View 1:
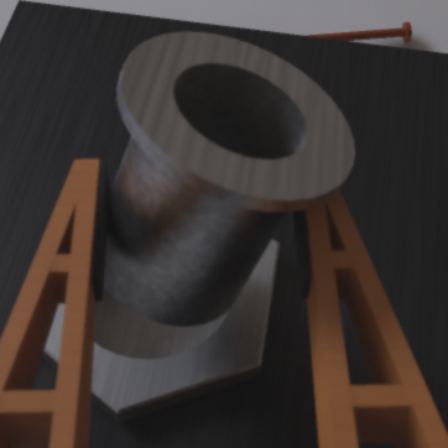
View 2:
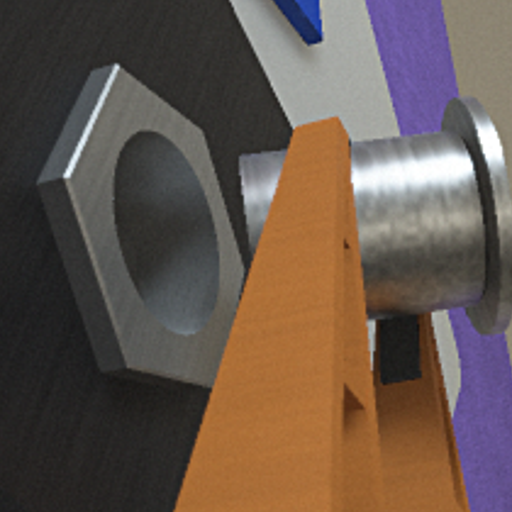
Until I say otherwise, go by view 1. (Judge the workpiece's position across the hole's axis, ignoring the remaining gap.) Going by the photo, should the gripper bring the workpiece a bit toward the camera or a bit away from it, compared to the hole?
A bit away from the camera, 3.0 mm.
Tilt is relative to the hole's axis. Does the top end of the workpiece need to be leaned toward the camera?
Yes
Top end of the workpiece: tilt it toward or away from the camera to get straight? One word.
toward
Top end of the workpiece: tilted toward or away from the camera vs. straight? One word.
away
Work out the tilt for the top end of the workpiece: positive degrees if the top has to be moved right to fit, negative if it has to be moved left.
-20.8°
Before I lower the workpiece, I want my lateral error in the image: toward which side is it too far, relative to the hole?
The right.
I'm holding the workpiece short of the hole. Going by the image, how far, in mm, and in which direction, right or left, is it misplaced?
2.8 mm, right
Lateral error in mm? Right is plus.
2.8 mm
